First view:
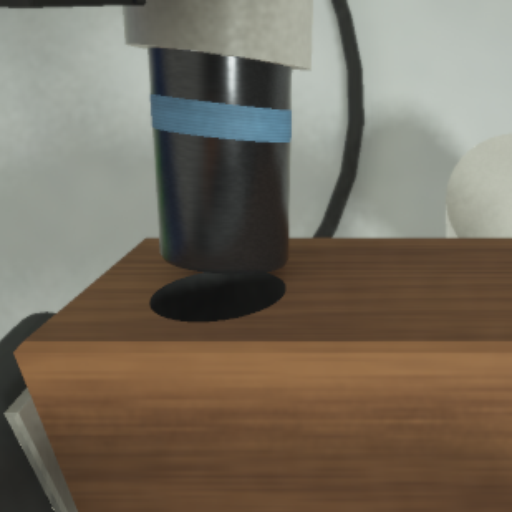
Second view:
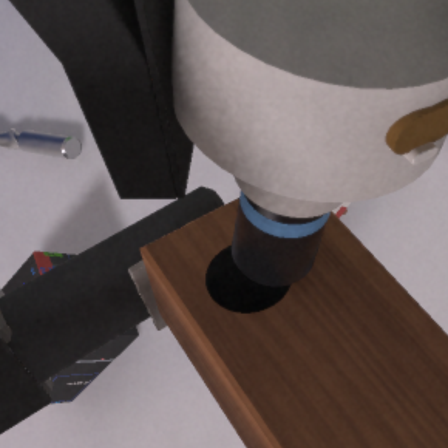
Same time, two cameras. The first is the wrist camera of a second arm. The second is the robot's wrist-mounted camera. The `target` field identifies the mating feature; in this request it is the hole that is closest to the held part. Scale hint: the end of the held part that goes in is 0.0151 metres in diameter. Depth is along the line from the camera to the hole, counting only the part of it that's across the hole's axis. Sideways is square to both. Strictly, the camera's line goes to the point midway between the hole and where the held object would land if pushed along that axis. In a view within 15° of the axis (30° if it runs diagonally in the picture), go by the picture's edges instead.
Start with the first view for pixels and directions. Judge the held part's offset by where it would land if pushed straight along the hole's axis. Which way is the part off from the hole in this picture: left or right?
right
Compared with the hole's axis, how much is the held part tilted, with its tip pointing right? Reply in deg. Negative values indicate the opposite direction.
-9
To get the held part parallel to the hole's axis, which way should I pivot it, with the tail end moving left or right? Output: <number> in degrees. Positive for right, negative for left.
-9
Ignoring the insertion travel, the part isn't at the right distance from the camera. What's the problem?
It's too far from the camera.
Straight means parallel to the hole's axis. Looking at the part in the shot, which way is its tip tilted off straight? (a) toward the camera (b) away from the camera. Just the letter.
a
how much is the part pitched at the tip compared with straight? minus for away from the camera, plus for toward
+6°
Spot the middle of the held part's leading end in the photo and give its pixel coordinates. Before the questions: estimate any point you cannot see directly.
(226, 259)
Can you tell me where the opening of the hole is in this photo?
(219, 293)
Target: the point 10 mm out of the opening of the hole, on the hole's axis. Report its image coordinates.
(202, 209)
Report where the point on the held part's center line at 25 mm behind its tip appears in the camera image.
(221, 32)
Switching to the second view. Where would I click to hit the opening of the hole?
(249, 275)
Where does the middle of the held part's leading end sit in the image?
(272, 252)
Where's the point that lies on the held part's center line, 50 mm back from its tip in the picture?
(328, 27)
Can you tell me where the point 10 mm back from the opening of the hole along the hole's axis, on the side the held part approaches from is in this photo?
(244, 241)
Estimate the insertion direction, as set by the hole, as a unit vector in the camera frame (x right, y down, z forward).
[0.00, 0.68, 0.73]
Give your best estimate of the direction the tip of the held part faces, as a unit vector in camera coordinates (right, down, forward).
[-0.19, 0.67, 0.72]
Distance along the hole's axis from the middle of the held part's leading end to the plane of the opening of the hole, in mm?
2 mm
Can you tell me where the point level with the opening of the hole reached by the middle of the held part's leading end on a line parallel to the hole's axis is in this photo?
(273, 259)
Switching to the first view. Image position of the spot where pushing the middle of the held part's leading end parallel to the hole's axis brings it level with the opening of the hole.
(229, 276)
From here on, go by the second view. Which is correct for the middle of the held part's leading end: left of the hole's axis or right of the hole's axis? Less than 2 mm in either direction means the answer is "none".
Right
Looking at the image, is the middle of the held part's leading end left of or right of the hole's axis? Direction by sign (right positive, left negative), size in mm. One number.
5
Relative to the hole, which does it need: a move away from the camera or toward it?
toward
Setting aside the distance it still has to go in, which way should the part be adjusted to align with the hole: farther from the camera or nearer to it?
Nearer
